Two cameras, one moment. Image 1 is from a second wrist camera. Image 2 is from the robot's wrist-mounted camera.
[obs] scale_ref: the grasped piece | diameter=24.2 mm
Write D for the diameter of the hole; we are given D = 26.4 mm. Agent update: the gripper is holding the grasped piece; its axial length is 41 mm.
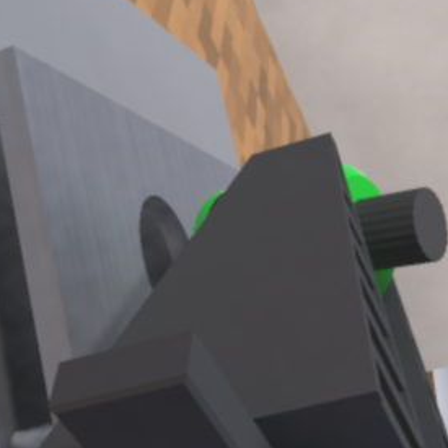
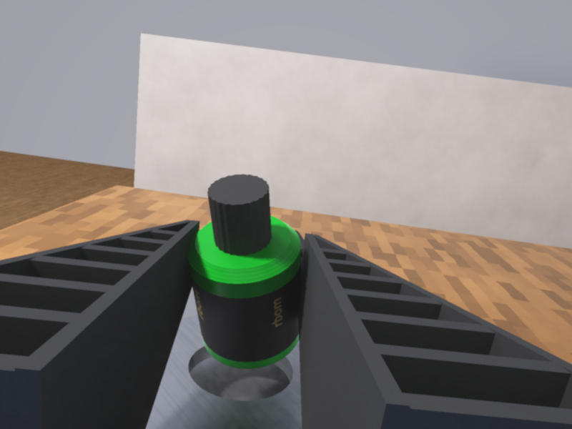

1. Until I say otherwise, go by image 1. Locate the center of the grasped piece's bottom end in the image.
(226, 258)
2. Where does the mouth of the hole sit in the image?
(172, 264)
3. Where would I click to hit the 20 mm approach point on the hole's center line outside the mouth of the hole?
(275, 234)
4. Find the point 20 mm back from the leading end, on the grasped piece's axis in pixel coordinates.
(319, 242)
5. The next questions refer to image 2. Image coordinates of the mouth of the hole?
(241, 366)
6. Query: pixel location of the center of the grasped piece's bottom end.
(252, 333)
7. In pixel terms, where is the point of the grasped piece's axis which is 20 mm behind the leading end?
(246, 271)
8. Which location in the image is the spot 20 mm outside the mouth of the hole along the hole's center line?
(249, 294)
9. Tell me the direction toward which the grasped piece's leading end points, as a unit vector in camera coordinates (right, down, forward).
[0.03, 0.84, 0.55]
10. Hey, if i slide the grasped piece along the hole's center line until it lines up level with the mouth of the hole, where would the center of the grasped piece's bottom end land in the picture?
(248, 368)
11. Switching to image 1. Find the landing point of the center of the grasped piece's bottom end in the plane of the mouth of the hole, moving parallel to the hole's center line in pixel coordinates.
(176, 273)
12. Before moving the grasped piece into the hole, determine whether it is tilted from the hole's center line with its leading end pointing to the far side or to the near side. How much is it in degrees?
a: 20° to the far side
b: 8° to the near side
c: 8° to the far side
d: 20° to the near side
a
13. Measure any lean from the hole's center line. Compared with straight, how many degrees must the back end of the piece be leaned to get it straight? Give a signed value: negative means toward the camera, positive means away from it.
+20°
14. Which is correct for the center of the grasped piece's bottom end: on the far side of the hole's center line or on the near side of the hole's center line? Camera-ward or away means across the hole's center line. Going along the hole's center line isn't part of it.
far side
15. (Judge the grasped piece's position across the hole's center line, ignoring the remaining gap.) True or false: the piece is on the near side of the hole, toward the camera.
False
